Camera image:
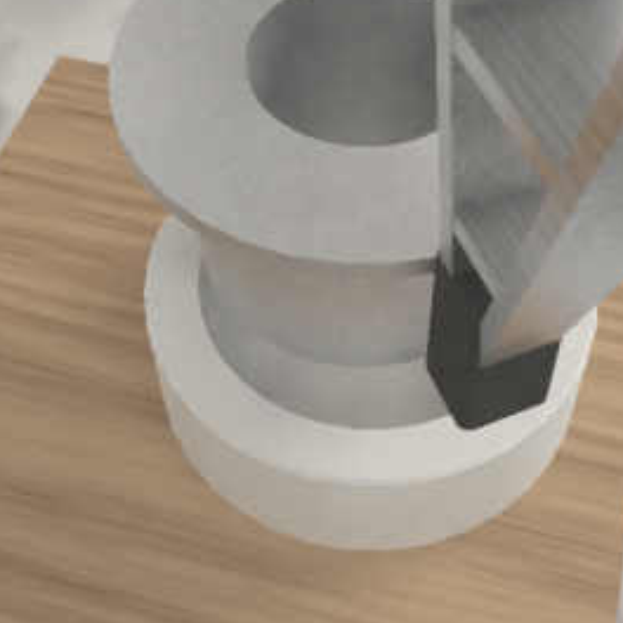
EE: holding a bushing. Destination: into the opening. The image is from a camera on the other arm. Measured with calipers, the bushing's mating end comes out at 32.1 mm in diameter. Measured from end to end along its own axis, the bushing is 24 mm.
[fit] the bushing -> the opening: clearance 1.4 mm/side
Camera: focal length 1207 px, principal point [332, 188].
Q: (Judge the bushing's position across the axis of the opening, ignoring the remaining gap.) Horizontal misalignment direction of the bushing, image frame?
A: left
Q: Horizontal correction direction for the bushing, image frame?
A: right
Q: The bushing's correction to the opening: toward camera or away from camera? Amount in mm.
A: Toward camera, 2.5 mm.
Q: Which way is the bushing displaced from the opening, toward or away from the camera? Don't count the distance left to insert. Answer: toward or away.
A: away
